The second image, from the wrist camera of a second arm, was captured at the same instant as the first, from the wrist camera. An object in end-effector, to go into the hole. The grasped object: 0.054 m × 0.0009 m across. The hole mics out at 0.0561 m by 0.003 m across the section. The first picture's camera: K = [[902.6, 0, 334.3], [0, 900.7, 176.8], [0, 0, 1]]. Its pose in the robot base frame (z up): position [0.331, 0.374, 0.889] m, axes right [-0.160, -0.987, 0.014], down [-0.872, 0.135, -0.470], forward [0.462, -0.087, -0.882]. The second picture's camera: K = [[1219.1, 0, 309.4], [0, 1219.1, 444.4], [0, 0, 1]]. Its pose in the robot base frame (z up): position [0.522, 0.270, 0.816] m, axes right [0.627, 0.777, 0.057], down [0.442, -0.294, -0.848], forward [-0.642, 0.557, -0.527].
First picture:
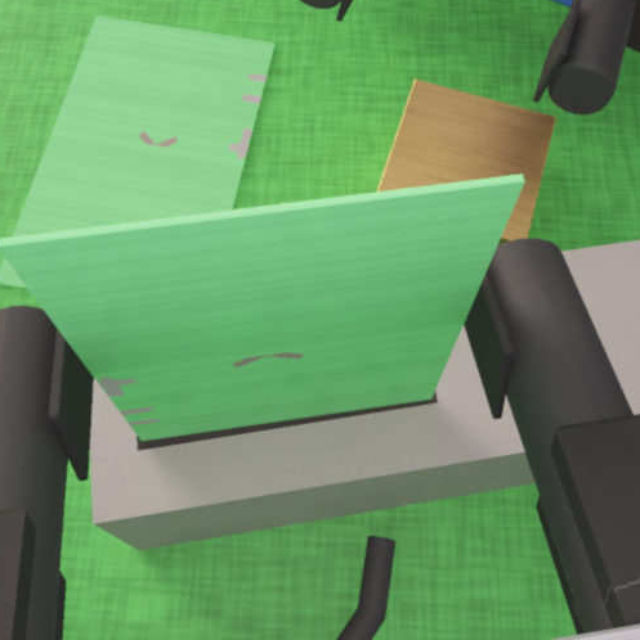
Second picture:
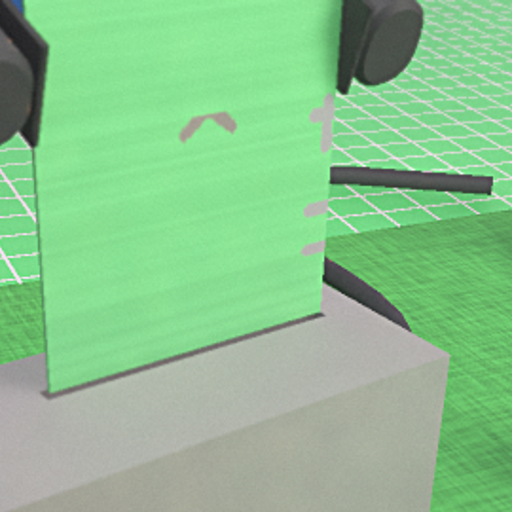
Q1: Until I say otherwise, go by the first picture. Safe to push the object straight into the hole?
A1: Yes. It's lined up and straight, so slide it straight in.
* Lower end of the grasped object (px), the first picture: (288, 417)
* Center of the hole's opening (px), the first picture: (288, 418)
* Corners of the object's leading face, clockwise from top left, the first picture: (149, 435), (423, 395), (424, 400), (149, 440)
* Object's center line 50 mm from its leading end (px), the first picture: (279, 327)
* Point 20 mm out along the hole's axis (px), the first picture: (285, 390)
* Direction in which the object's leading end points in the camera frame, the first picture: [-0.02, 0.48, 0.88]
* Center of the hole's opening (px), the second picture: (192, 351)
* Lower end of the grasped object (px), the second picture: (193, 349)
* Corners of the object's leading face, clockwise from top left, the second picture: (55, 389), (311, 312), (314, 314), (58, 391)
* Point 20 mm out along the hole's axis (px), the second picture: (193, 240)
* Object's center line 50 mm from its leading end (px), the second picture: (195, 48)
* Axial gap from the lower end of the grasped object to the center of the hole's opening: 0 mm
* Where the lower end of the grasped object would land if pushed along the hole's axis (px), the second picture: (193, 351)
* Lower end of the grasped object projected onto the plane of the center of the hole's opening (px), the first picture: (288, 418)
